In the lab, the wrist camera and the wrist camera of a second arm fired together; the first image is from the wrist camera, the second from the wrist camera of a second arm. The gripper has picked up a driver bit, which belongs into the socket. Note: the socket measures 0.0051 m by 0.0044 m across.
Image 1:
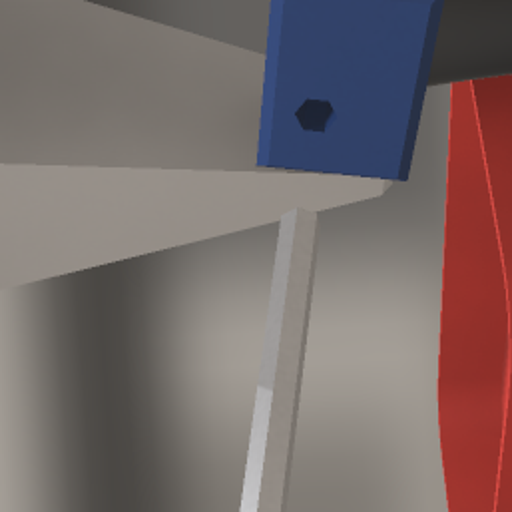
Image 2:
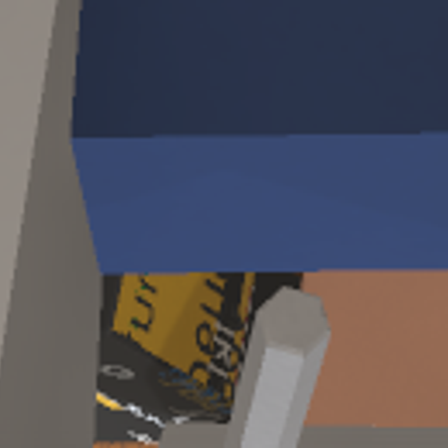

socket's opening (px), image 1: (316, 115)
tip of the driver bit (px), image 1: (301, 219)
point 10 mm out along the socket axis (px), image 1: (311, 170)
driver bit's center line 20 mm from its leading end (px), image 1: (281, 371)
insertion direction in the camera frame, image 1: [0.09, -0.79, 0.61]
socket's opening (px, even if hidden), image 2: (288, 166)
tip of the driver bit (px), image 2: (294, 319)
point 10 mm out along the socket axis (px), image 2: (294, 248)
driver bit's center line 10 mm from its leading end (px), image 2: (275, 389)
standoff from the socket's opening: 0.0182 m
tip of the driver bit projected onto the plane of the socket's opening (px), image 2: (284, 177)
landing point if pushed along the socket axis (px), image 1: (310, 116)
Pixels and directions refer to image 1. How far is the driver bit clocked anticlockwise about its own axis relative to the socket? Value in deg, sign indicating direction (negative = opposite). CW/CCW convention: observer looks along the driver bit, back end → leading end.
-15
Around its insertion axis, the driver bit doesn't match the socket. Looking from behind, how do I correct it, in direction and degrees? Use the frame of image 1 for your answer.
Counter-clockwise by 15°
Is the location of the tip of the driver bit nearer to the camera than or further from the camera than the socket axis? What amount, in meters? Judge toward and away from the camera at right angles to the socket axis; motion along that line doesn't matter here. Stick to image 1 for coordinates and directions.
0.0002 m further
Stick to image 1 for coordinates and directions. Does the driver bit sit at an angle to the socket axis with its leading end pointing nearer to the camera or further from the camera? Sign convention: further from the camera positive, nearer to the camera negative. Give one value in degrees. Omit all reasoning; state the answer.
-8
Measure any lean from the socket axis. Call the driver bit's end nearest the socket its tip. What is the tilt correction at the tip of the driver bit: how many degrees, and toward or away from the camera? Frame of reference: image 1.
8° away from the camera
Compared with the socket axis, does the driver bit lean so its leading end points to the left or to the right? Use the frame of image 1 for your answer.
right
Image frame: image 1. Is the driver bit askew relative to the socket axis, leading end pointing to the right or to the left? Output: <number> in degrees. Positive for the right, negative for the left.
2
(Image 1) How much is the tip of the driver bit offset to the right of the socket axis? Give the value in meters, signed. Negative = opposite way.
-0.0006
